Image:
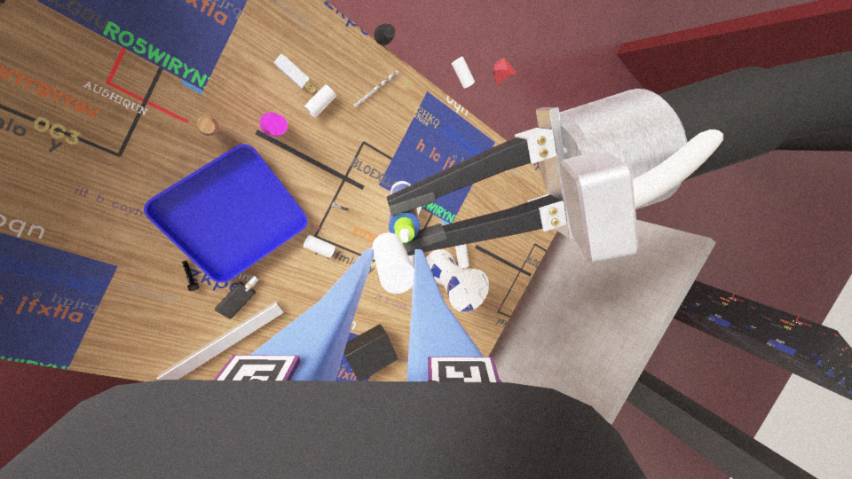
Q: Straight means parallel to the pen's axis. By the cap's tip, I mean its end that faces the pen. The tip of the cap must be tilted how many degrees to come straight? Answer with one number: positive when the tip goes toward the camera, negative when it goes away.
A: -3°
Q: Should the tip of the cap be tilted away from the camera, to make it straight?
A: Yes
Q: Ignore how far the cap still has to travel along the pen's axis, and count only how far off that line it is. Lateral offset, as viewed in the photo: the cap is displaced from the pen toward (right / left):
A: Left
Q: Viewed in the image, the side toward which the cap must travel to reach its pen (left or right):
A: Right
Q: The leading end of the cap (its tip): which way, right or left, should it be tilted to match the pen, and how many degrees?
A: Right, 10°
